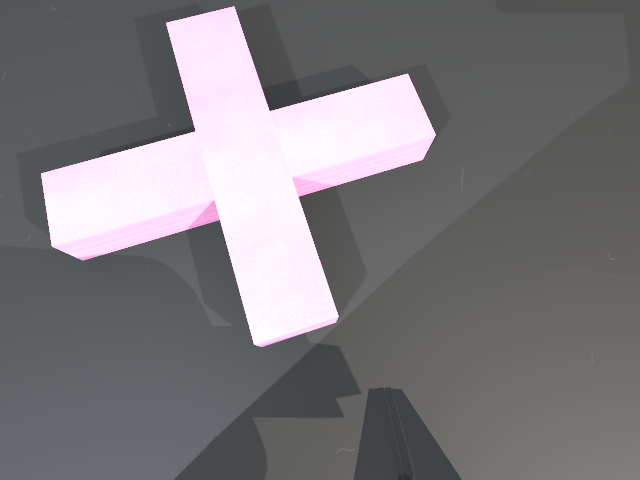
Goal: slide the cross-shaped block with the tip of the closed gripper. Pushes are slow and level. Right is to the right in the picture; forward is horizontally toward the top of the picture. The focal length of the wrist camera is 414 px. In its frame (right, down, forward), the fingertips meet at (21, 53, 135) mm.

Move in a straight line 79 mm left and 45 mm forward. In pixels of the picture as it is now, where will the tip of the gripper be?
(155, 266)

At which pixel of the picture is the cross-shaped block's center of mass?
(247, 166)

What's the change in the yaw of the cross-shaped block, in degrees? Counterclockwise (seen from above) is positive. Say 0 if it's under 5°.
-32

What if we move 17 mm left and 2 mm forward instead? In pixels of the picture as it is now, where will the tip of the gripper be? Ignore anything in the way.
(332, 395)

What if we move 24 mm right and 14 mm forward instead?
(453, 357)
